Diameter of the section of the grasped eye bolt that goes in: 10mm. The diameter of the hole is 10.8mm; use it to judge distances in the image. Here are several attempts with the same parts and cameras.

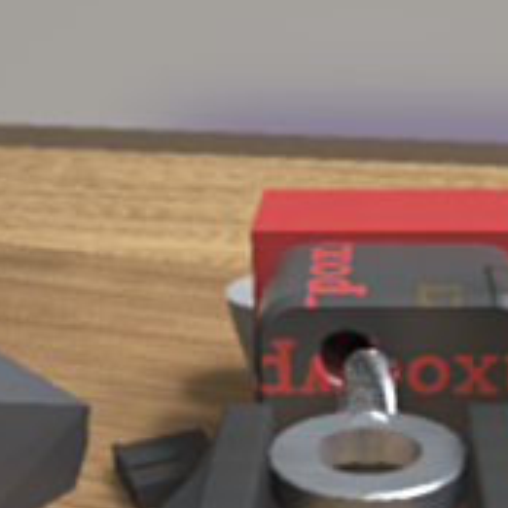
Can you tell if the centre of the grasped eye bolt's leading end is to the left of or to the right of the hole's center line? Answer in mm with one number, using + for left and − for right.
-4
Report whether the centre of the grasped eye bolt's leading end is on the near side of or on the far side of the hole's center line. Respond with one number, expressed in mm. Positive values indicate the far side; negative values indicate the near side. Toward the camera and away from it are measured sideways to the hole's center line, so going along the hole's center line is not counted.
0
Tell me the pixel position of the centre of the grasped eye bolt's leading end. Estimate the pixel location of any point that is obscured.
(368, 372)
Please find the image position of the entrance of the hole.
(347, 357)
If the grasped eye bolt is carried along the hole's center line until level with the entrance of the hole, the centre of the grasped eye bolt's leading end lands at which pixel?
(368, 358)

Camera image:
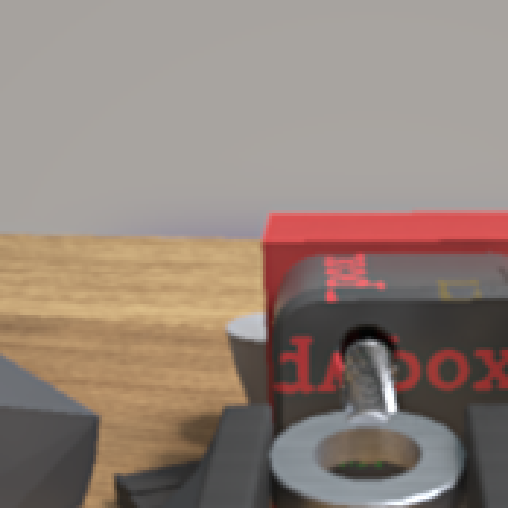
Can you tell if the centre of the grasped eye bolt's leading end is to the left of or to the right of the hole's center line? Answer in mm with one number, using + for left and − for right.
0
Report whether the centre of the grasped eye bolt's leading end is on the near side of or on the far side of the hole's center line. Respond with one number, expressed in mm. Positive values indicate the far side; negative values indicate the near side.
0
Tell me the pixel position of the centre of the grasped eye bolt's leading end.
(368, 363)
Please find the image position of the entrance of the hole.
(366, 353)
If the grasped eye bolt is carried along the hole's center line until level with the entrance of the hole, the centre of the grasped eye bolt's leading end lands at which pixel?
(367, 354)
